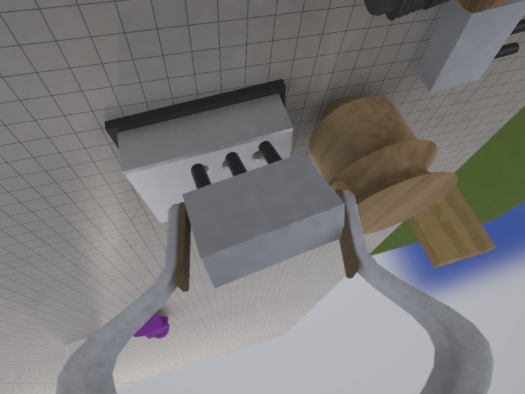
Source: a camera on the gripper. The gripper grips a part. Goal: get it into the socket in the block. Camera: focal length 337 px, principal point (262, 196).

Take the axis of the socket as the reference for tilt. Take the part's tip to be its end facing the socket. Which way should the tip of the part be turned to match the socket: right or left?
Right
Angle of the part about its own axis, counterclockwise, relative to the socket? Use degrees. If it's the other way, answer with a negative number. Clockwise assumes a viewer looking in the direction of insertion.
0.5
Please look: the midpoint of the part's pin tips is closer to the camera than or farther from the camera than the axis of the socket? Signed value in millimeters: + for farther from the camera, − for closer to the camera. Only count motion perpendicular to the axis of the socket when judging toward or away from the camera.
-15.2
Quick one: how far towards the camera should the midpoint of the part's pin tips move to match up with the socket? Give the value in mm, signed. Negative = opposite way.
-15.2
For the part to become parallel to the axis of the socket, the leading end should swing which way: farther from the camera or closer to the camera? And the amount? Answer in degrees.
closer, 19.7 degrees
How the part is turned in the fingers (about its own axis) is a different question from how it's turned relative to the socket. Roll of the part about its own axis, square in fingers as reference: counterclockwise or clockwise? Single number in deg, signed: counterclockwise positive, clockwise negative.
5.3
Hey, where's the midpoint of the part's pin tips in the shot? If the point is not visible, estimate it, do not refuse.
(231, 157)
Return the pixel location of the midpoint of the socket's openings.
(231, 163)
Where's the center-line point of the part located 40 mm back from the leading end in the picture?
(275, 242)
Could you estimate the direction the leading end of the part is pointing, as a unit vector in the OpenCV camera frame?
[-0.34, -0.62, 0.71]
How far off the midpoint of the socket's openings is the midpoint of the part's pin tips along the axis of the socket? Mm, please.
7.9 mm
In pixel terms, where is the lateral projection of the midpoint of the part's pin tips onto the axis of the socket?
(236, 180)
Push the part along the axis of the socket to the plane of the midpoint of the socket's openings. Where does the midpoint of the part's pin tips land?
(226, 139)
